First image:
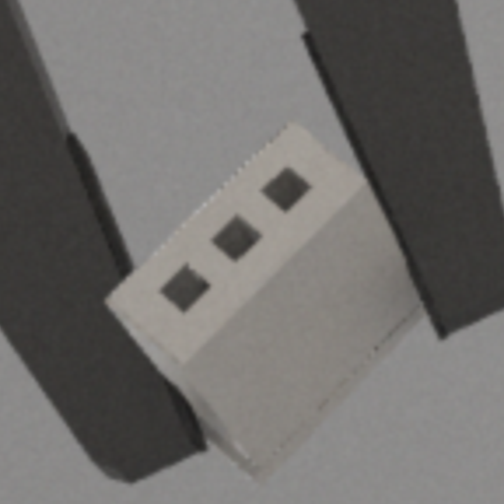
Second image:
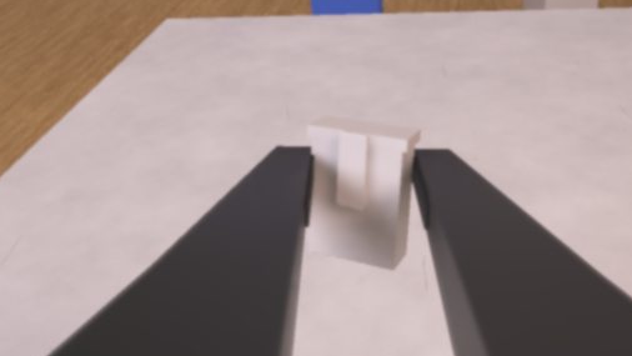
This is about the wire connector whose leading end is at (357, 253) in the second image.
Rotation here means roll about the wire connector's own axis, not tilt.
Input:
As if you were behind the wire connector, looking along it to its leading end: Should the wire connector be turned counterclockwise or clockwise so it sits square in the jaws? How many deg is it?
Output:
Counterclockwise, 23°
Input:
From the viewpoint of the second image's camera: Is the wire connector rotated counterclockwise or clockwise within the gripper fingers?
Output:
Clockwise
